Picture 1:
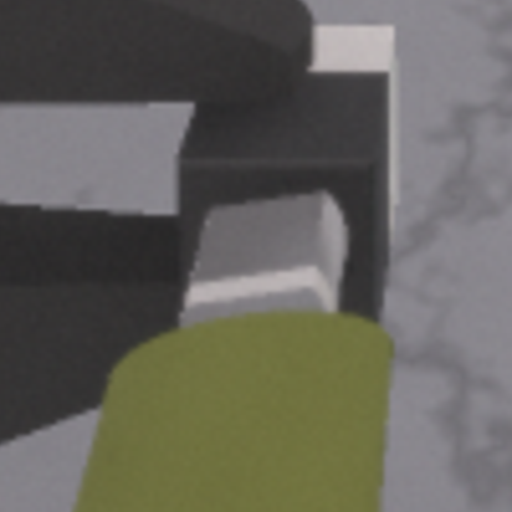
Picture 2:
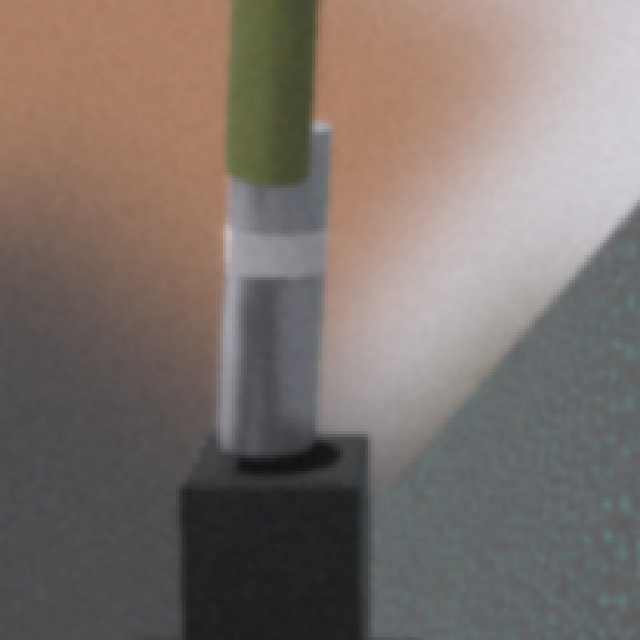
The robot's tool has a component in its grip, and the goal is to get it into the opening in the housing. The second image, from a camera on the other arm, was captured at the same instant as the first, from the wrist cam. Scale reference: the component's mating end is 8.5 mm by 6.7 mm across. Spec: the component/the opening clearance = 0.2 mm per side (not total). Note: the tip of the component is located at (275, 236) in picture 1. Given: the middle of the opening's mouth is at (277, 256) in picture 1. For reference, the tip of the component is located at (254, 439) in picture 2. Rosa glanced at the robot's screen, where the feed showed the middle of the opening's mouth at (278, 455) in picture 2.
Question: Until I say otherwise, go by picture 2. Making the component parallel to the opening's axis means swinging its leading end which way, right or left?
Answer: right
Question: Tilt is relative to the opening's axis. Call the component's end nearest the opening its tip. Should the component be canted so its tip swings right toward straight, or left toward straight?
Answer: Right
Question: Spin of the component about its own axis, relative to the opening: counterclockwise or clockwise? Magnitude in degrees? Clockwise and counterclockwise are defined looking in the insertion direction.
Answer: 8.7° counterclockwise
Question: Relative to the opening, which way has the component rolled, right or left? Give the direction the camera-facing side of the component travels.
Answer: right
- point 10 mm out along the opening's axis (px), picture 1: (264, 311)
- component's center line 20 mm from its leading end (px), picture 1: (250, 371)
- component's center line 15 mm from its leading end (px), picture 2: (264, 226)
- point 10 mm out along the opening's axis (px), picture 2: (276, 314)
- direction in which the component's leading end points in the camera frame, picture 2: [-0.06, 0.99, 0.13]
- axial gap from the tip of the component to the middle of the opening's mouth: 1 mm
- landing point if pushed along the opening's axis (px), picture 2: (255, 455)
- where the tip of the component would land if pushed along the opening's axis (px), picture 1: (276, 230)
